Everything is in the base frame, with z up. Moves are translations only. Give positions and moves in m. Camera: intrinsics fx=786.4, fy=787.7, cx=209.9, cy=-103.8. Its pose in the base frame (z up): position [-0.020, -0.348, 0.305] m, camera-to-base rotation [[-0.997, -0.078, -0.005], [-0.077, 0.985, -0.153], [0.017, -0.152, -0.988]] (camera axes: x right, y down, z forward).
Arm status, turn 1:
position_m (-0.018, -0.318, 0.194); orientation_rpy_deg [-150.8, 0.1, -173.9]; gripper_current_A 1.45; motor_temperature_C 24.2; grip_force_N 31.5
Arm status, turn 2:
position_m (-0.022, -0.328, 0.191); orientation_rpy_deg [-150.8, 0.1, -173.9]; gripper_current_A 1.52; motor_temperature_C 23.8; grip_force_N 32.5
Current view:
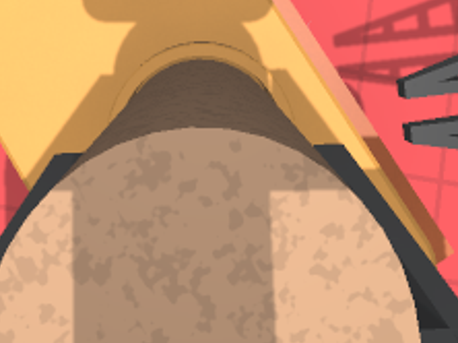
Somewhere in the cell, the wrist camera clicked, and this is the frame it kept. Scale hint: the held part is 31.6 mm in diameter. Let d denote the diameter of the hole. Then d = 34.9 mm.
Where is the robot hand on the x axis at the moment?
-0.022 m
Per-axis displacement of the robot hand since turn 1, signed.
(-0.004, -0.010, -0.003)
